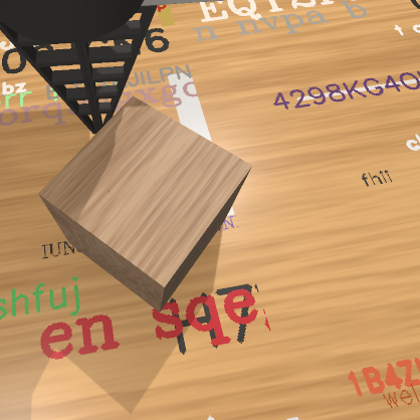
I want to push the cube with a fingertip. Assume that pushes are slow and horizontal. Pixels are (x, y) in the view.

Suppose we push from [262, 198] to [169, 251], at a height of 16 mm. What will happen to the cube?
It slides, and turns clockwise by about 45° (seen from above).

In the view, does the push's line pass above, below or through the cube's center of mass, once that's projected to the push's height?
Below it

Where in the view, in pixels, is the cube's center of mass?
[146, 210]
